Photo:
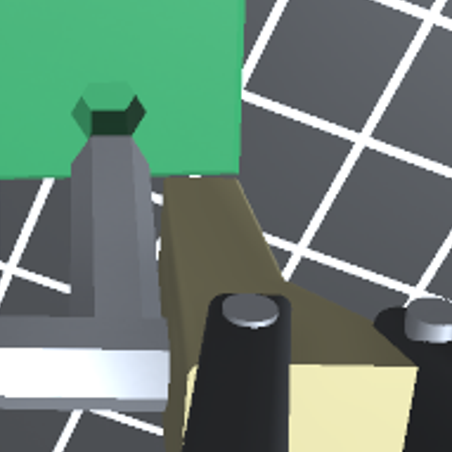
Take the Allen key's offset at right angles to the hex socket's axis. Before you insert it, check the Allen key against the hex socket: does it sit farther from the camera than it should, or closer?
Closer
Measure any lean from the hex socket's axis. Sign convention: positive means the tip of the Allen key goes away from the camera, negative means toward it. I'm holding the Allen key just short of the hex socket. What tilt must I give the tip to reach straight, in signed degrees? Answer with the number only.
8
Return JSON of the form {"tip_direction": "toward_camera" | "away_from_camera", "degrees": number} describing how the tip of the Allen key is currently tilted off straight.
{"tip_direction": "toward_camera", "degrees": 8}
